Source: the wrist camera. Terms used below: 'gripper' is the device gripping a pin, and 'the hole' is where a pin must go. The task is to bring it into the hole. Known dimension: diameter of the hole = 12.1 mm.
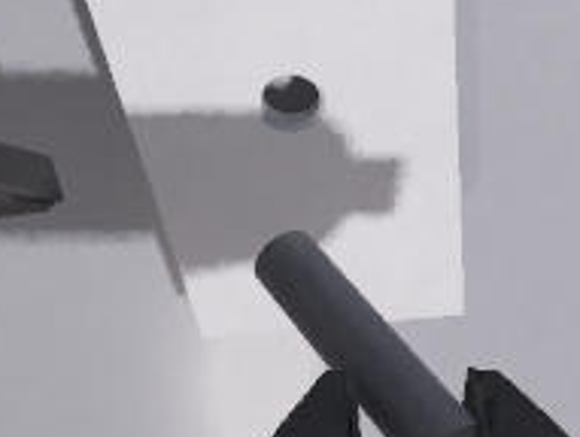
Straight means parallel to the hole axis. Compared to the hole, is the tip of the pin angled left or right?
Left.

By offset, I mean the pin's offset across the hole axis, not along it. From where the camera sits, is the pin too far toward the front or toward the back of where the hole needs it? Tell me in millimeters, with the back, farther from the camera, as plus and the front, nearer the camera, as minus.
-3 mm
